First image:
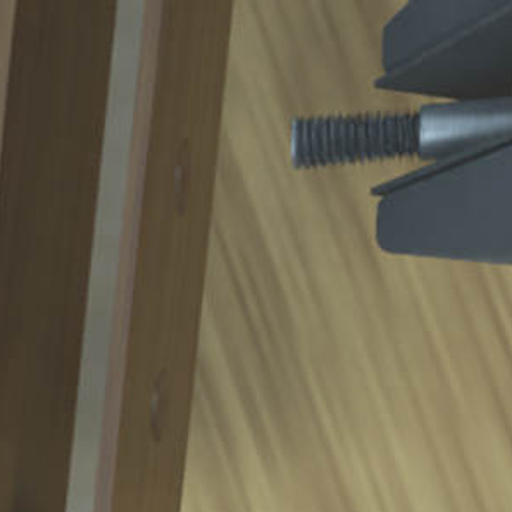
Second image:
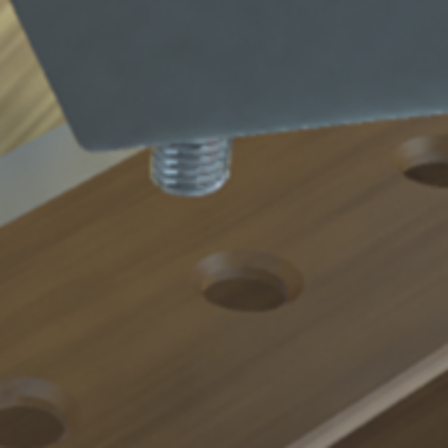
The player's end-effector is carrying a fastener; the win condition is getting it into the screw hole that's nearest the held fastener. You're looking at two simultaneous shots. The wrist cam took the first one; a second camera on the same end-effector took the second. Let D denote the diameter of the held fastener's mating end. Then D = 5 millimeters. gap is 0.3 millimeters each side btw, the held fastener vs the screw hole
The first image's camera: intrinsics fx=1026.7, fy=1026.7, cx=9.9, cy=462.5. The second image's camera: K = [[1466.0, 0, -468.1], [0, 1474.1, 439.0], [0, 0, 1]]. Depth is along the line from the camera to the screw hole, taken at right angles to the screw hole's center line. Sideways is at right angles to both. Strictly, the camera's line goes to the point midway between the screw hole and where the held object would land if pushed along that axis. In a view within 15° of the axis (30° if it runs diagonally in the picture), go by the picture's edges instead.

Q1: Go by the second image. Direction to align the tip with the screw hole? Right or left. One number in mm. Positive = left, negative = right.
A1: -4.6
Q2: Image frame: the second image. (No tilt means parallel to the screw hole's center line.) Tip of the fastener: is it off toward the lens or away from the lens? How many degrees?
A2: Away from the lens, 5°
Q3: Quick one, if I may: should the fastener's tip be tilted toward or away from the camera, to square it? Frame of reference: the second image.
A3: Toward
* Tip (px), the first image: [293, 144]
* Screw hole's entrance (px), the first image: [183, 177]
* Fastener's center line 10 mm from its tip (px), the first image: [410, 134]
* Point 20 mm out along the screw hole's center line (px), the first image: [415, 179]
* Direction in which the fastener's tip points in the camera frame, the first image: [-0.93, -0.03, 0.37]
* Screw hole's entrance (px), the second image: [246, 280]
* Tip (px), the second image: [188, 175]
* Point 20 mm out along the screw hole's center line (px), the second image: [289, 19]
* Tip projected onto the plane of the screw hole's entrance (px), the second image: [174, 285]
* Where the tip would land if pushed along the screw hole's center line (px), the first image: [193, 144]
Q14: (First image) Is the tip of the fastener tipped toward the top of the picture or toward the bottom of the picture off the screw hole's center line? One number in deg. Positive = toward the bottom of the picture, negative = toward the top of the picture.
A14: 5
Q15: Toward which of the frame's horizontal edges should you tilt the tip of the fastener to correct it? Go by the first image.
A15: Toward the top edge
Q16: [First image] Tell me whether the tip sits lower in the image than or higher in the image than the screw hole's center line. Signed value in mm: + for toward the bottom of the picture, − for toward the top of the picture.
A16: -3.0
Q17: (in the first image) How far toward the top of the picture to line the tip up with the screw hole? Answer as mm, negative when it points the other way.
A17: -3.0
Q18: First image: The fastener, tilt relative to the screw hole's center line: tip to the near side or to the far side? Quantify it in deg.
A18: 1° to the far side
